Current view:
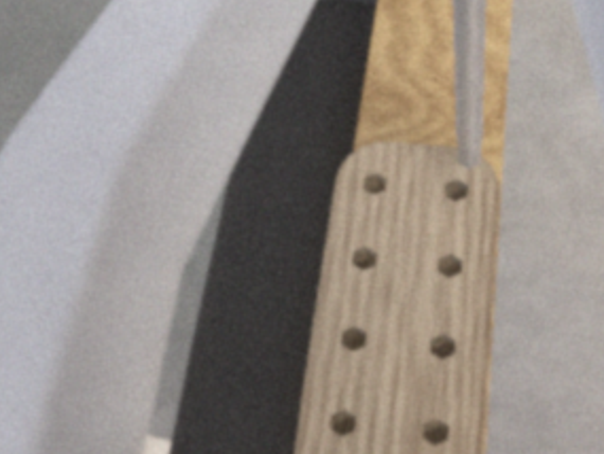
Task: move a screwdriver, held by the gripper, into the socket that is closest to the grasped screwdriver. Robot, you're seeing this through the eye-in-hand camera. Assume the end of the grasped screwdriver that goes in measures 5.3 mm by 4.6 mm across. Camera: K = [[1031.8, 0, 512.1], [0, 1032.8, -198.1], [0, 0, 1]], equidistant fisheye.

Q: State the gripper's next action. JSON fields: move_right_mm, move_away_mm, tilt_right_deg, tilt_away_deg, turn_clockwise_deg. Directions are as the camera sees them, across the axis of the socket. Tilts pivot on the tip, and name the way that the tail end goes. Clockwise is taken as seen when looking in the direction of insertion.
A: {"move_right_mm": -2.8, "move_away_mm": -2.9, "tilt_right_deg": 0, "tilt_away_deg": 6, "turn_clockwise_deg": 0}

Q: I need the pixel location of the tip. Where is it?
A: [469, 159]

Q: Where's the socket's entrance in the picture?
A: [456, 190]

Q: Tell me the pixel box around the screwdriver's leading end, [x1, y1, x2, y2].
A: [458, 148, 480, 169]

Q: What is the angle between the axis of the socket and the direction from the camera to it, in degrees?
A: 28

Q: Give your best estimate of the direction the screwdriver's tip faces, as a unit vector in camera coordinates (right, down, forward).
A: [-0.03, 0.69, 0.72]

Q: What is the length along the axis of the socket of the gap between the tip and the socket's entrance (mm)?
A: 9

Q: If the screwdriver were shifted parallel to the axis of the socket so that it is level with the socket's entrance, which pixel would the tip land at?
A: [469, 178]
